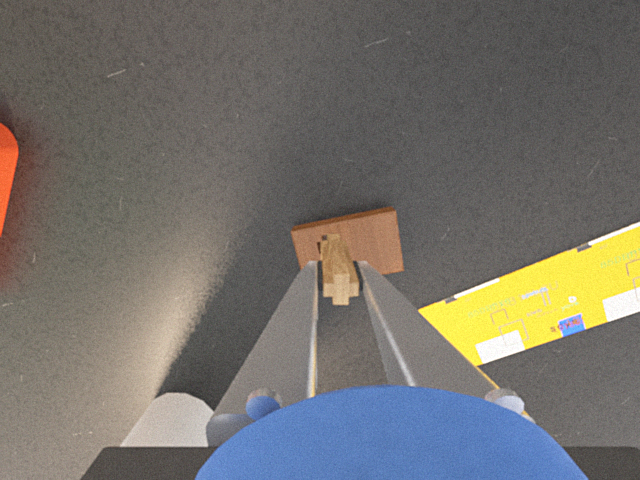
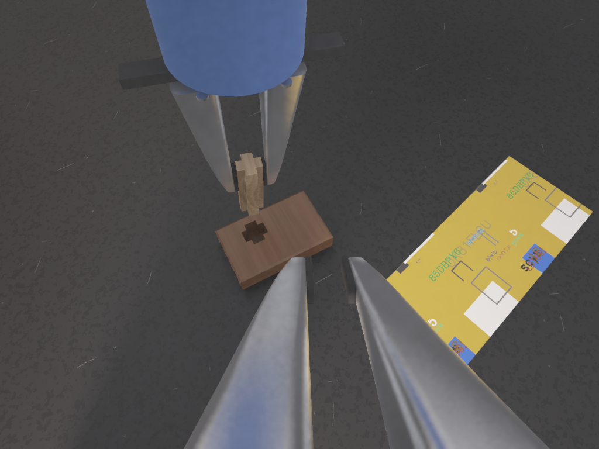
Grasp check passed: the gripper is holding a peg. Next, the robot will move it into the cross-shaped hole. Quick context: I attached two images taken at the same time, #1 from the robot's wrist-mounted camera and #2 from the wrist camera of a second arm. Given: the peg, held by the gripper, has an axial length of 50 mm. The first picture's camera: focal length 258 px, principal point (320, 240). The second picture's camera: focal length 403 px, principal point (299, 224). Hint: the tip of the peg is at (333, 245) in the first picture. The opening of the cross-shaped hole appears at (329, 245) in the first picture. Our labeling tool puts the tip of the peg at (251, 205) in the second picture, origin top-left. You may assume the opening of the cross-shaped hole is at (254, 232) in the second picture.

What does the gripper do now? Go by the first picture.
Swing the peg's rear end 5° left and 3° closer to the camera, pivoting on its tip. Turn it 13° counterclockwise, as seen from its rear end. Shift the peg 2 mm left and 9 mm farther from the camera. Then guide it straight in.
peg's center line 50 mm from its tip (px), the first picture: (341, 289)
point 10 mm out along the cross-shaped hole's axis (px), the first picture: (329, 250)
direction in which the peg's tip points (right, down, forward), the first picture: [-0.02, -0.37, 0.93]
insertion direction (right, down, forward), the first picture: [0.06, -0.32, 0.94]
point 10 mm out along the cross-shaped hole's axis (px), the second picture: (253, 225)
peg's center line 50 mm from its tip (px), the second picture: (248, 163)
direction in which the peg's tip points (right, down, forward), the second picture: [-0.08, 0.44, 0.89]
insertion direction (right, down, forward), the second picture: [0.01, 0.46, 0.89]
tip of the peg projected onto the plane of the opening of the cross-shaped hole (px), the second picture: (255, 221)
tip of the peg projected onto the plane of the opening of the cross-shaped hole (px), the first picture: (333, 234)
